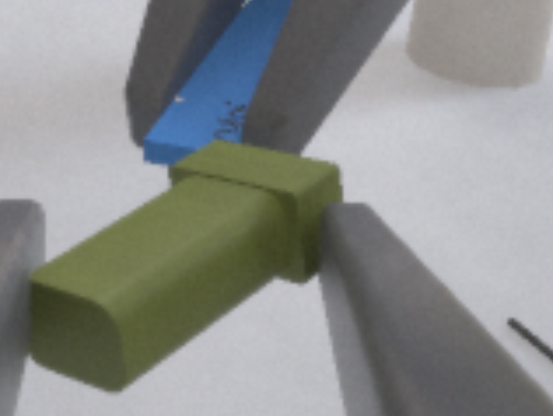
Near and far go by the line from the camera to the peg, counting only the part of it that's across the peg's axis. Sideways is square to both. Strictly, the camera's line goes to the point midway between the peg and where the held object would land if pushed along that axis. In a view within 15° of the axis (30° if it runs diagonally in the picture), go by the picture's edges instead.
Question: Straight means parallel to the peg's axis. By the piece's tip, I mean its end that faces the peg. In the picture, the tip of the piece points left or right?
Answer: right
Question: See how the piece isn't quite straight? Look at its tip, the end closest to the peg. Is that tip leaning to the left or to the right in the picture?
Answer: Right
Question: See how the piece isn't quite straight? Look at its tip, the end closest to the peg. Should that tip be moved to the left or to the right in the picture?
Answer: Left
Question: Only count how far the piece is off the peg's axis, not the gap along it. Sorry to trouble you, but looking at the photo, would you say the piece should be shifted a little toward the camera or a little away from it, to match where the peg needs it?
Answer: away
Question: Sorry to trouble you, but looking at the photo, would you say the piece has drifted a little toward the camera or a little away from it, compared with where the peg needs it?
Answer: toward
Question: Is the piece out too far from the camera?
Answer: No
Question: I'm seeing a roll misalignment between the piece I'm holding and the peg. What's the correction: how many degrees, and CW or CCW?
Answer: 11° CW
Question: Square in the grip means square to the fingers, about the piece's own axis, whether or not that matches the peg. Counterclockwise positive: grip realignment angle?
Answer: -10°
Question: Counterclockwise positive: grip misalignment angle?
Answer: +10°
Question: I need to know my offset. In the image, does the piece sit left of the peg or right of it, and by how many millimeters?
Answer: Right of it, 11.6 mm
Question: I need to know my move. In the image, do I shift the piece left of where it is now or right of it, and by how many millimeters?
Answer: Left of it, 11.6 mm
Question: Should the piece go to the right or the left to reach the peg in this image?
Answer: The left
